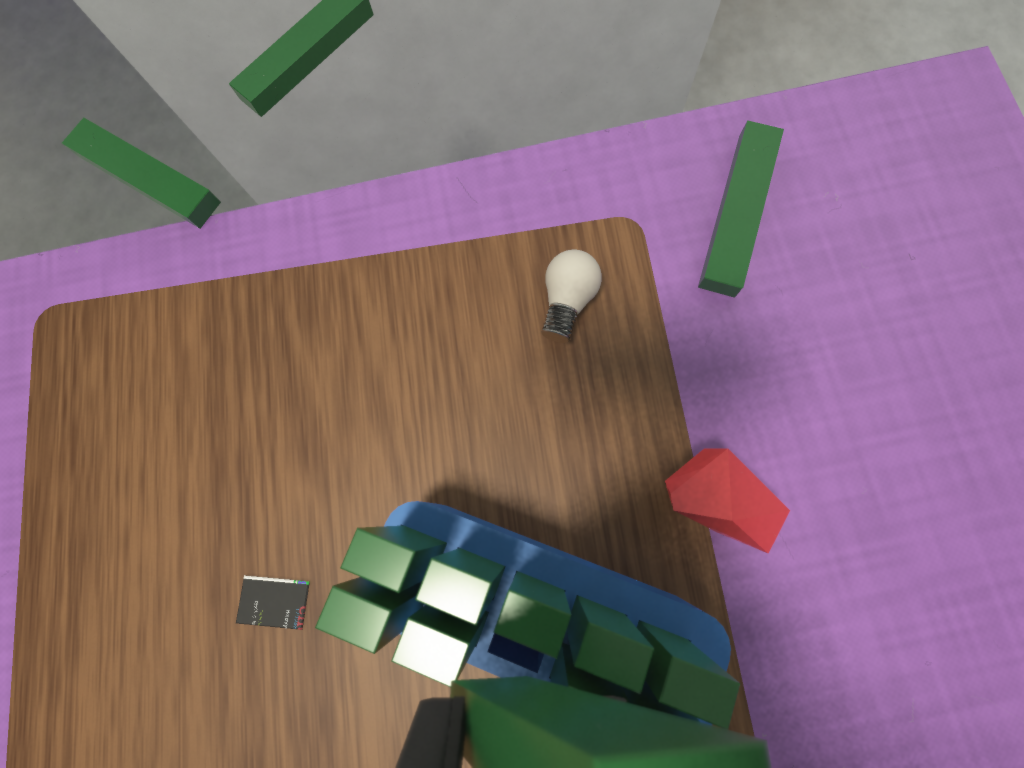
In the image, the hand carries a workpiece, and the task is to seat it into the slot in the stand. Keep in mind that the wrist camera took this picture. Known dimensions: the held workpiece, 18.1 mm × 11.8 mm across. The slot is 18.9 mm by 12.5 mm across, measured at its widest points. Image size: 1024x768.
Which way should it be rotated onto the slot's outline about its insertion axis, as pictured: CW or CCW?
CW
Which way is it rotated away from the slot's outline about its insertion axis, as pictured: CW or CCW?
CCW
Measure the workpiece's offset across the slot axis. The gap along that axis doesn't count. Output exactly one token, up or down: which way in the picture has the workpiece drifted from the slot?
up
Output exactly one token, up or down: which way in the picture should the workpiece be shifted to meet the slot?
down
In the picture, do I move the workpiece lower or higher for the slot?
Move it lower in the picture.
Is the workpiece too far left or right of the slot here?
left
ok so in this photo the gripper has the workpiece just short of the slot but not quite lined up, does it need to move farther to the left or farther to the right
farther to the right
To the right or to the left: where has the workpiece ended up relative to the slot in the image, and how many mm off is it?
To the left, 4 mm
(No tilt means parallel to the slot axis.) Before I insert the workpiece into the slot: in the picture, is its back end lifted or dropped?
Lifted
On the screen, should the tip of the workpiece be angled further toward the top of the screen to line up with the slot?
Yes
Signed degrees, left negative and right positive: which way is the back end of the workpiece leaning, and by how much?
+17°
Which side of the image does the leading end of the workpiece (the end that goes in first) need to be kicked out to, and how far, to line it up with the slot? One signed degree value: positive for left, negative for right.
-17°
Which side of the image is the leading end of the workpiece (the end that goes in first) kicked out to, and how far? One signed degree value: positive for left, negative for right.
17°
